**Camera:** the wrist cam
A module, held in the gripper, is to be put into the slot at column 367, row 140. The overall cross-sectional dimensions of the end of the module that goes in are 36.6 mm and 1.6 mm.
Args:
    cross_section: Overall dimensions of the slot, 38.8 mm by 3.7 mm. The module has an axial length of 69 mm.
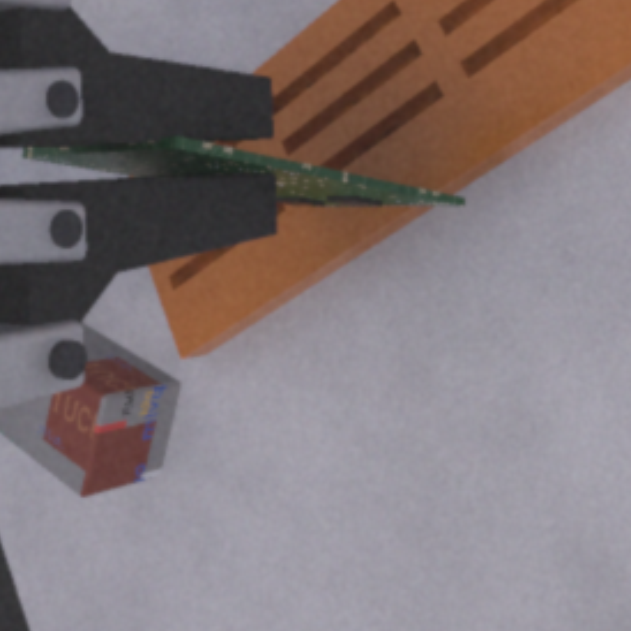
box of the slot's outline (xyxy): [298, 79, 444, 196]
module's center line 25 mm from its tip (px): (298, 186)
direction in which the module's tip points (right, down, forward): [0.67, 0.18, 0.72]
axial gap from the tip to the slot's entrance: 2 mm
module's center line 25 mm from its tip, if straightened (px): (304, 202)
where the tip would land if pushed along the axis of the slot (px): (391, 202)
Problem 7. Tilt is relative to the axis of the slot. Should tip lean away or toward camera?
away
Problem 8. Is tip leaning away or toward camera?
toward
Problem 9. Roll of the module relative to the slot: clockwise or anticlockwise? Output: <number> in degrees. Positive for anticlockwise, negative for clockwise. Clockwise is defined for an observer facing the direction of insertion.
-29
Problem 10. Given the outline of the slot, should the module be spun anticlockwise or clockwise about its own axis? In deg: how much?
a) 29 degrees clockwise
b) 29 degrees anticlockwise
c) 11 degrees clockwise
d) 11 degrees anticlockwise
b
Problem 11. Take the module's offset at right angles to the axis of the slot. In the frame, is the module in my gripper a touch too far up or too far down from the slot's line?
down
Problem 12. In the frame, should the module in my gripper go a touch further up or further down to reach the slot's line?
up
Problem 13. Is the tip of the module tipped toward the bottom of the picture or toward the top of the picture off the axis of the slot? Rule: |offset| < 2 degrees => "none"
down
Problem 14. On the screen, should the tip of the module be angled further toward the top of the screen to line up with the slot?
Yes
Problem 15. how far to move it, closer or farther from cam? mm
farther, 6 mm
